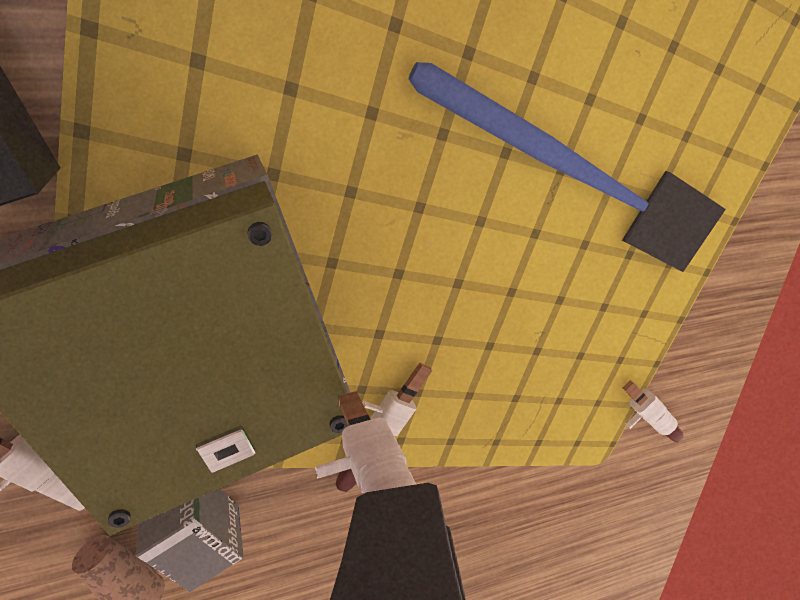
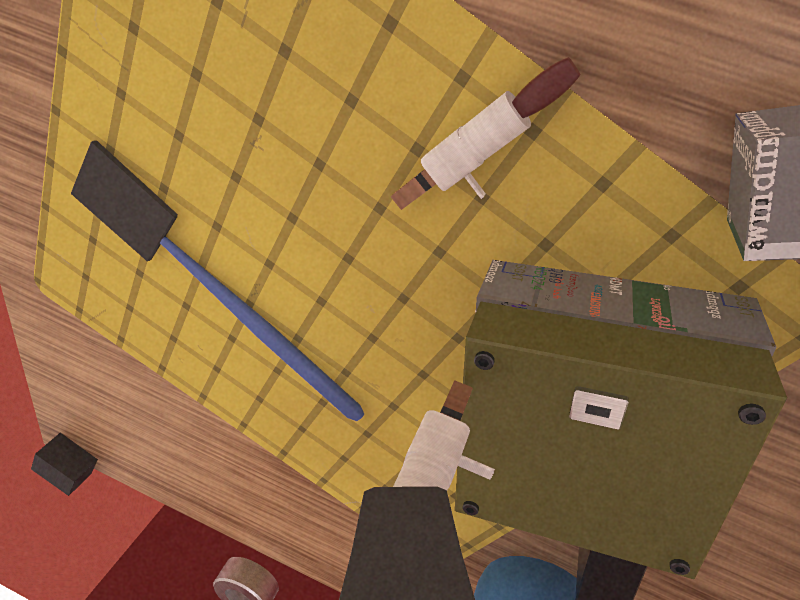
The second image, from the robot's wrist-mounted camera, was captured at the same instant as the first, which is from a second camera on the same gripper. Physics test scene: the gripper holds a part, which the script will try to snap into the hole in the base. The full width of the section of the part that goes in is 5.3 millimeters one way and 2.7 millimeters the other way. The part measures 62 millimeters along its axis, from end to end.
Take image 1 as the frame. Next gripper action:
Roll the part 12° anticlockwise, as seen from its tail end. Shift the part 33.9 mm to the left and 7.2 mm further from the camera. Then push it straight in.

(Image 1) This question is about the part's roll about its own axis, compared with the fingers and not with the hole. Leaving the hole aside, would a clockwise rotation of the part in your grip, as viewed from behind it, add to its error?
Yes

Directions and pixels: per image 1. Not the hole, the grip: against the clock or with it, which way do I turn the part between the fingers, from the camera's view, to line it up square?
against
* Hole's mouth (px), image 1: x=226, y=452
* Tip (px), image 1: x=347, y=397
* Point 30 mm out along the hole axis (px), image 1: x=234, y=546
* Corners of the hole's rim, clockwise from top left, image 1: x=213, y=453, x=234, y=443, x=239, y=451, x=218, y=460
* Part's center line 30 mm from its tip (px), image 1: x=383, y=474
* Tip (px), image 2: x=462, y=387
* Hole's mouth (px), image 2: x=597, y=411
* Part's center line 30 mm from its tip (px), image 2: x=427, y=471
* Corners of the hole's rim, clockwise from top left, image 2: x=586, y=403, x=611, y=409, x=608, y=418, x=584, y=413
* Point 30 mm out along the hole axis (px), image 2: x=592, y=509
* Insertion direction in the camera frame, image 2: [0.33, -0.51, 0.79]
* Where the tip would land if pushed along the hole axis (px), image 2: x=462, y=386
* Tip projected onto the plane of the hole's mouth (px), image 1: x=347, y=396

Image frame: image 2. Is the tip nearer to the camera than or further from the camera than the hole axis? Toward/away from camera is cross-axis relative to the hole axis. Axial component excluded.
Further
